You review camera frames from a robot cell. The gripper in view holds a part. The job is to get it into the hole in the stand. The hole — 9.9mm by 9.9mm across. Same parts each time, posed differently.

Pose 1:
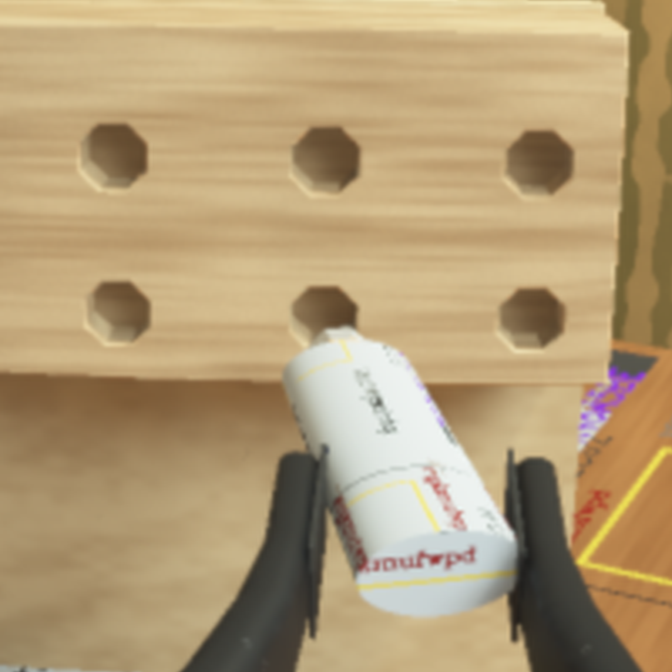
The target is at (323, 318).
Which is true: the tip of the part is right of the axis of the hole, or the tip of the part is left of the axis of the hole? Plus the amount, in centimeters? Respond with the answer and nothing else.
Right, 0.23 cm
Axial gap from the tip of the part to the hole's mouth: 1.56 cm

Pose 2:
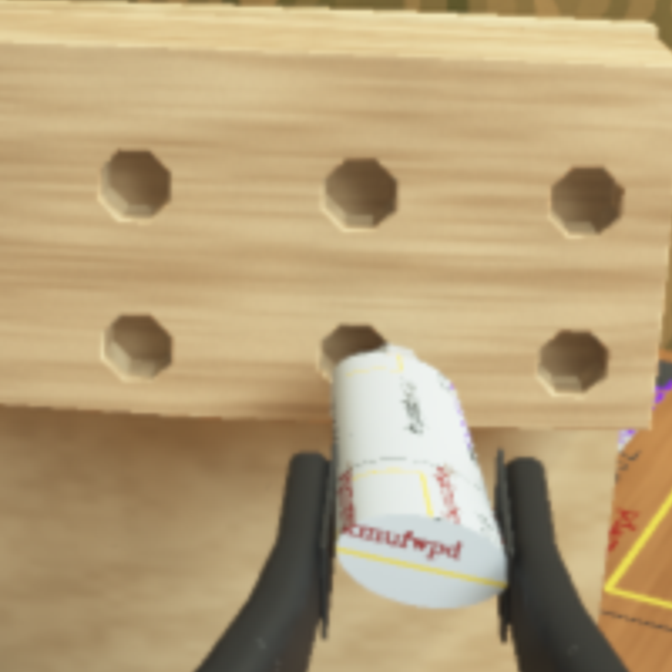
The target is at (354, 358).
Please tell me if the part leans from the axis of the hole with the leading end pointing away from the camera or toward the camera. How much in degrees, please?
Away, 6°
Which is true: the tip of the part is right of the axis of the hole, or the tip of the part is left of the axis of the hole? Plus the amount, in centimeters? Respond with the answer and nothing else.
Right, 0.52 cm
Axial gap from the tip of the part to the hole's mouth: 0.31 cm

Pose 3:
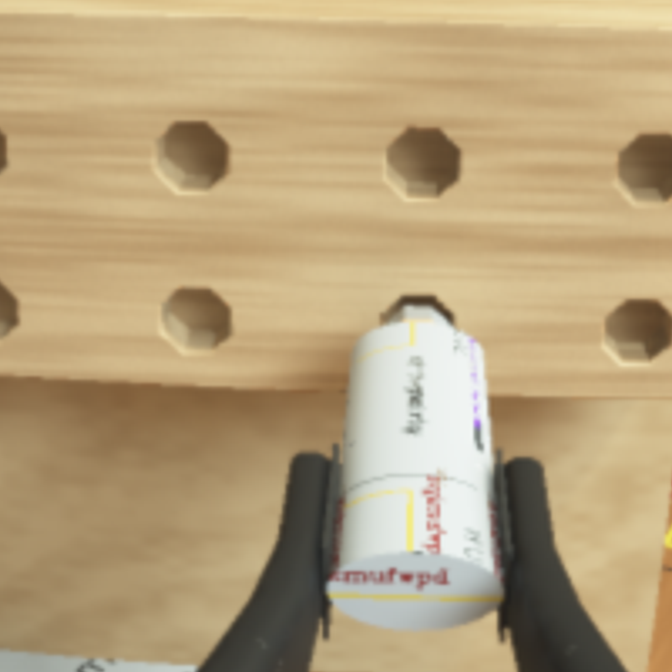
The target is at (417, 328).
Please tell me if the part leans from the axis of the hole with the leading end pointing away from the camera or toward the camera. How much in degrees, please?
0°
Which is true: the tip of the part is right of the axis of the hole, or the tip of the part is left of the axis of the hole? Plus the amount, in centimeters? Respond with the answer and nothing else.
0.00 cm
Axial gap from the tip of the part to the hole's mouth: 0.16 cm

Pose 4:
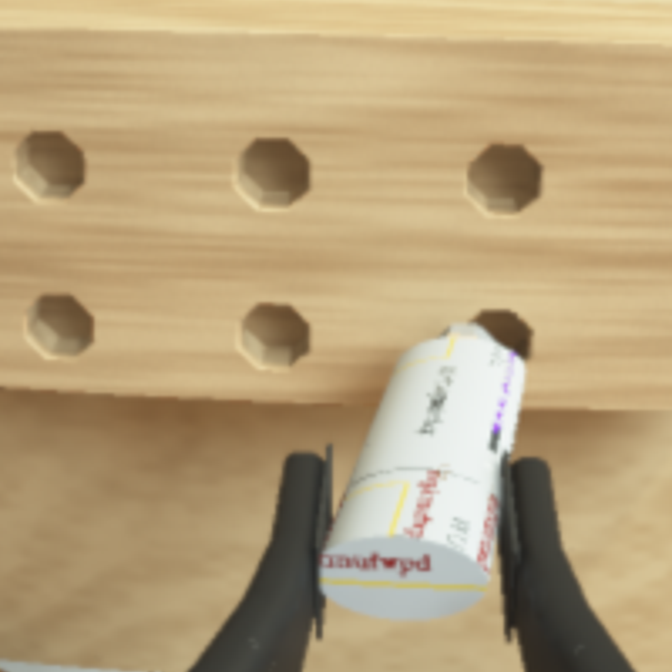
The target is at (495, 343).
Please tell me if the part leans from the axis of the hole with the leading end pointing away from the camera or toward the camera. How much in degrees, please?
Away, 4°
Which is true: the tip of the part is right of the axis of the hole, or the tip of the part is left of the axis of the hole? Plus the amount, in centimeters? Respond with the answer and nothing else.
Left, 0.43 cm
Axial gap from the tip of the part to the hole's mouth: 0.21 cm

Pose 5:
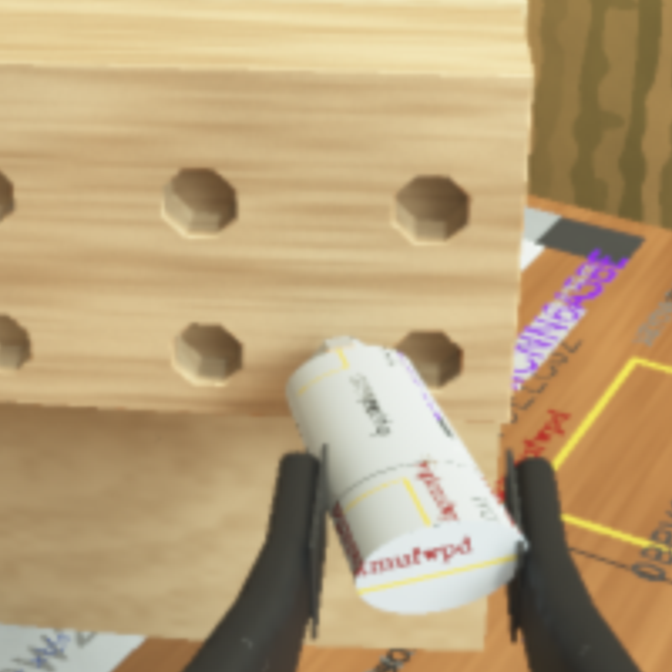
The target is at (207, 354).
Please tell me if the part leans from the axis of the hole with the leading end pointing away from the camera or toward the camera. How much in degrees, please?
Away, 16°
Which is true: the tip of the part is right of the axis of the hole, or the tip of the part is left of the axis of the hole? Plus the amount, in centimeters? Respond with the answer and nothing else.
Right, 1.89 cm
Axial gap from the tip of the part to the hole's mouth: 0.30 cm

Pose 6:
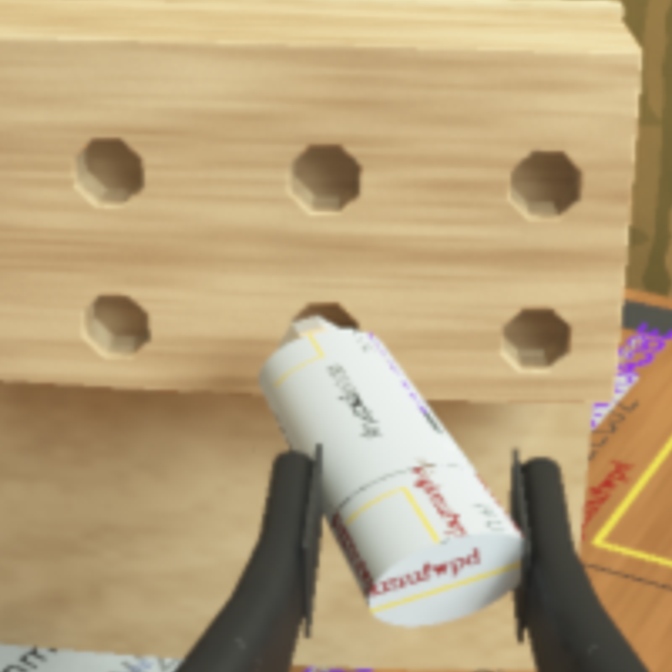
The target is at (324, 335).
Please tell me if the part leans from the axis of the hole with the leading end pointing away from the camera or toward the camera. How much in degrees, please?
Away, 5°
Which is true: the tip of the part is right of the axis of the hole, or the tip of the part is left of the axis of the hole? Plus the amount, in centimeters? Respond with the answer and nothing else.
Left, 0.18 cm
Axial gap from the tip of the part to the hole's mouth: 1.21 cm

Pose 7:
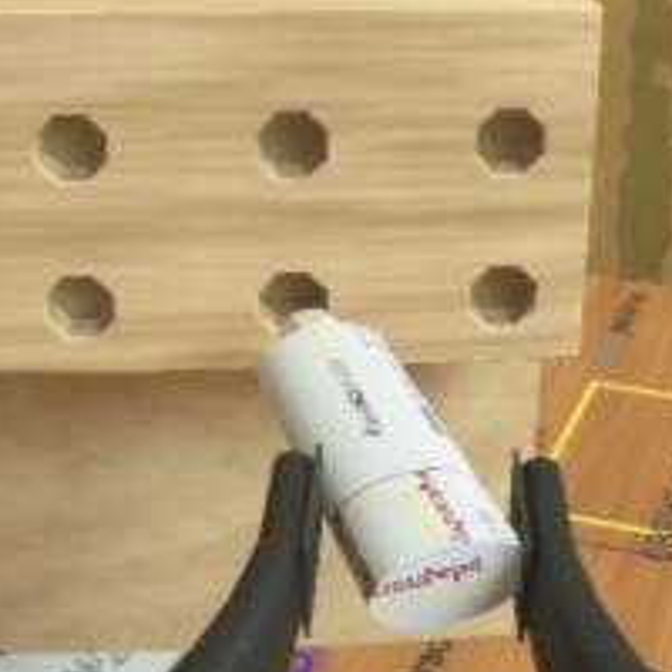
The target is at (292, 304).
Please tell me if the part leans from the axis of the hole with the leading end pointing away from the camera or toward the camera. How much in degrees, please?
Toward, 1°
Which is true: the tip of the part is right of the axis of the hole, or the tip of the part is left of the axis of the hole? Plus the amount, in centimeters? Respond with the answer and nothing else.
Right, 0.15 cm
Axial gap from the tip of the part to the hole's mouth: 1.26 cm
